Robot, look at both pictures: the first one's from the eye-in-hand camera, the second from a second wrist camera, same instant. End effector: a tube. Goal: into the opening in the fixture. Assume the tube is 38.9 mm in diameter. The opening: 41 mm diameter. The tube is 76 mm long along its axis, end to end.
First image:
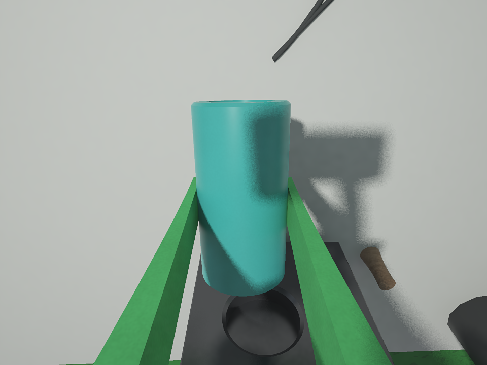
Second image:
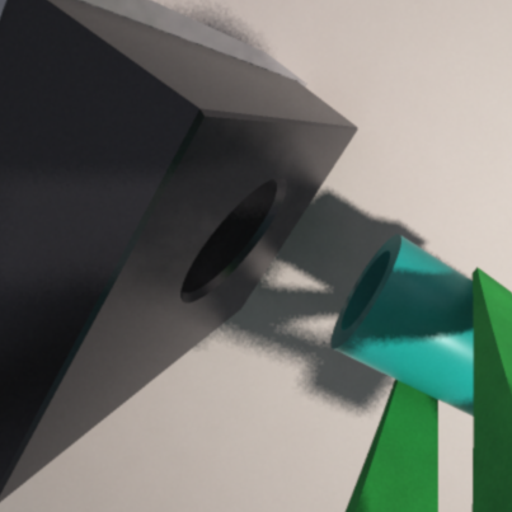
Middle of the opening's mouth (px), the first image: (262, 315)
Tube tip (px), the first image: (243, 268)
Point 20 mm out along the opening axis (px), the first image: (264, 290)
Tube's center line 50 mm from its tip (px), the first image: (241, 166)
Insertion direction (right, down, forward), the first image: [0.00, 0.88, 0.48]
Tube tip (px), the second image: (365, 289)
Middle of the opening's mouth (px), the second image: (238, 239)
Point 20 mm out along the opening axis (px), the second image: (297, 278)
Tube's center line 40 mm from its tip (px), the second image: (469, 347)
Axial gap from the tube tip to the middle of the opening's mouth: 38 mm
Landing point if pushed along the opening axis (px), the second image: (252, 212)
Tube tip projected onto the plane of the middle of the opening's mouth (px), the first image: (243, 319)
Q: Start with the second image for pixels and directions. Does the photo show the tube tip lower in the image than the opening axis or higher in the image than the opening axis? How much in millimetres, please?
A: Higher, 9 mm
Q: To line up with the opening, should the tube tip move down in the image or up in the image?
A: Down
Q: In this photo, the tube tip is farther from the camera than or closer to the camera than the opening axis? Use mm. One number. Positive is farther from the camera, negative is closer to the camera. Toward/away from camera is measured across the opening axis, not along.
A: -7
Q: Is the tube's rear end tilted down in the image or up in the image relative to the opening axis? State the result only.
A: Up
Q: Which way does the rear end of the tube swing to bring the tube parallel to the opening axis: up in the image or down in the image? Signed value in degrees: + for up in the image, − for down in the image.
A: -5.2
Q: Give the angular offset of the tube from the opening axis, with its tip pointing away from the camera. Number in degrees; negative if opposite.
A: -9.2
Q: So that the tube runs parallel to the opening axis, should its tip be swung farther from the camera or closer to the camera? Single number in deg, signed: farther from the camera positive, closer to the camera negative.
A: 9.2
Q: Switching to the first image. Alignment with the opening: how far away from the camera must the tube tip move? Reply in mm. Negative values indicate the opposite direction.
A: 3
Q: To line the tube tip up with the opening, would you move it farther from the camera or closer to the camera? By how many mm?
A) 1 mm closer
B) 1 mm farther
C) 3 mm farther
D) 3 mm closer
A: C
